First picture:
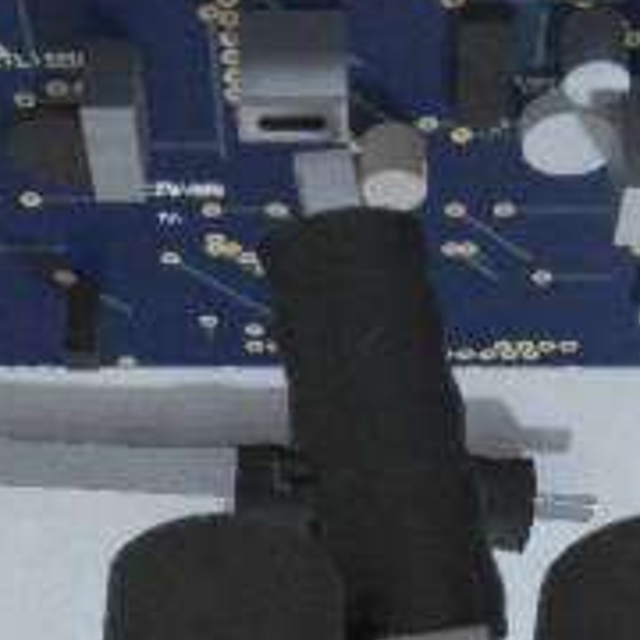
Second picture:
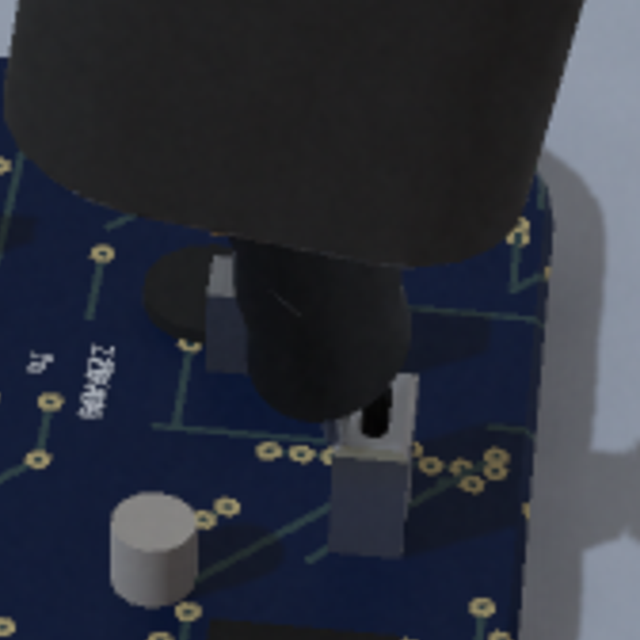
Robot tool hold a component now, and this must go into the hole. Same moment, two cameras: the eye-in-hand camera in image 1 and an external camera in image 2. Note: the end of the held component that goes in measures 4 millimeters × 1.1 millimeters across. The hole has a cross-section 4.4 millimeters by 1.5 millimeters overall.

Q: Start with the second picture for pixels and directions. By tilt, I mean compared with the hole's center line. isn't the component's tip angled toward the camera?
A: no

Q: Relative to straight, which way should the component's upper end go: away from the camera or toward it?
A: Its upper end should go away from the camera.

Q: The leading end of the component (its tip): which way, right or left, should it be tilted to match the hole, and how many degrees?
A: Left, 7°

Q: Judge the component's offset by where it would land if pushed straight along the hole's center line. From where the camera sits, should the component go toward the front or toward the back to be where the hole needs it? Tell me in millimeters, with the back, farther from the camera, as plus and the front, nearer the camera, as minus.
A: +2 mm

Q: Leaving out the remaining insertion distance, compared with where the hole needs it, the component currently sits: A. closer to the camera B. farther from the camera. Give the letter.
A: A
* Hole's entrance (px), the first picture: (292, 123)
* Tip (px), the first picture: (323, 155)
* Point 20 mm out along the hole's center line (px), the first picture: (287, 396)
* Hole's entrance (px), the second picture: (376, 409)
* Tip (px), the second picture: (340, 415)
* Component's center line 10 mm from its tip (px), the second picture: (322, 292)
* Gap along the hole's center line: 1 mm
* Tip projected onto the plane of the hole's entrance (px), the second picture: (339, 431)
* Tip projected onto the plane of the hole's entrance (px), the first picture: (323, 141)

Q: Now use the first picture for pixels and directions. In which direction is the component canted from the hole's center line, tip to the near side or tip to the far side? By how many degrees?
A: 6 degrees to the near side
